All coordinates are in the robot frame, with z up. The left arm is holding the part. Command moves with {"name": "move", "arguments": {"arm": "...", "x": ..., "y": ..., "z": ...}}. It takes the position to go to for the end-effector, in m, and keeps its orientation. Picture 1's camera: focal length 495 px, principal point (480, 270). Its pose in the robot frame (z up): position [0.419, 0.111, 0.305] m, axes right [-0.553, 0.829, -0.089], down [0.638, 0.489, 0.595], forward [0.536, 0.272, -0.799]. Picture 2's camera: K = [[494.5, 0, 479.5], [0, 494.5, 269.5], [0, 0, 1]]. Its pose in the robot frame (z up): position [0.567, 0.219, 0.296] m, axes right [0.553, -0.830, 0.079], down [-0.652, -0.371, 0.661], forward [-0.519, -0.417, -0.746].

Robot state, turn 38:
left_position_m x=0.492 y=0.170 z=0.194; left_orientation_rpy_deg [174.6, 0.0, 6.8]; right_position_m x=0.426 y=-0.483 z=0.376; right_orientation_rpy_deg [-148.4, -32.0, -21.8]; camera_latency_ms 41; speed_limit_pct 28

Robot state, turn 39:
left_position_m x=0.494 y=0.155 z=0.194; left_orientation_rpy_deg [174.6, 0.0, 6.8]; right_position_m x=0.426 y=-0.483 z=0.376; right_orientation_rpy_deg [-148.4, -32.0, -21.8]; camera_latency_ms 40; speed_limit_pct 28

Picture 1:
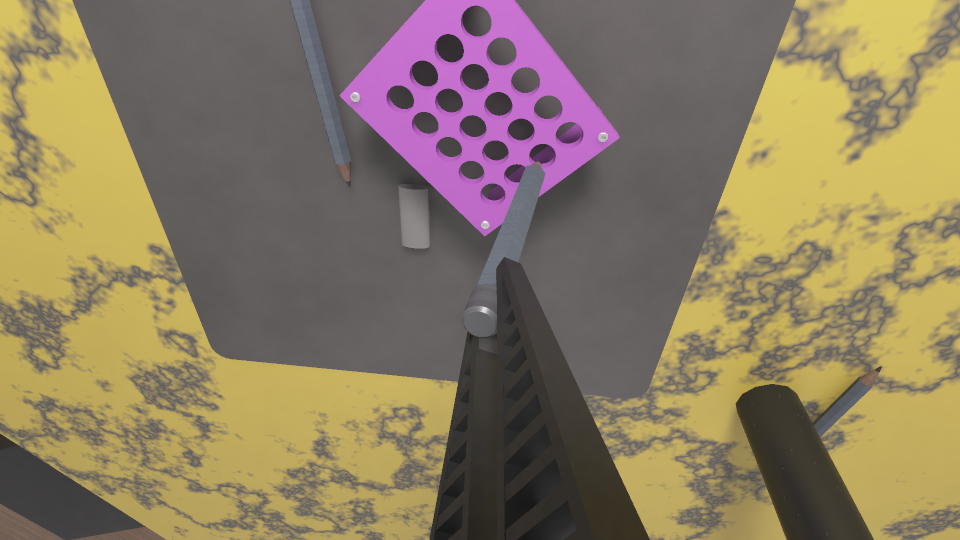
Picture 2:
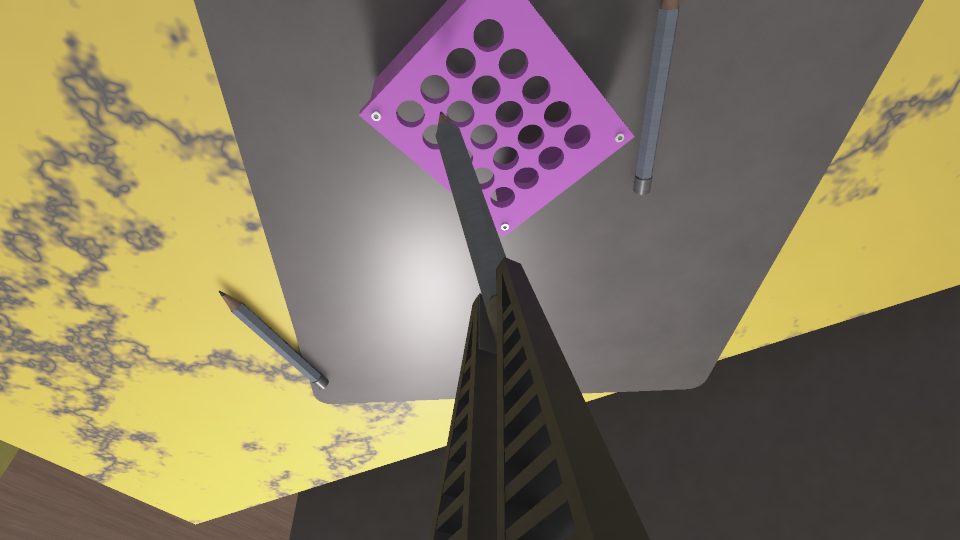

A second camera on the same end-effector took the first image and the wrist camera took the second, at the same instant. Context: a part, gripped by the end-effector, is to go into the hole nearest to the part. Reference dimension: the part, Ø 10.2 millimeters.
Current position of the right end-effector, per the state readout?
x=0.426 y=-0.483 z=0.376

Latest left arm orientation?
[174.6, 0.0, 6.8]

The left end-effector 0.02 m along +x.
{"name": "move", "arguments": {"arm": "left", "x": 0.514, "y": 0.155, "z": 0.194}}

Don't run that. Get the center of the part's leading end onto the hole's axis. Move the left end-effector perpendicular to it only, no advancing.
{"name": "move", "arguments": {"arm": "left", "x": 0.496, "y": 0.159, "z": 0.194}}
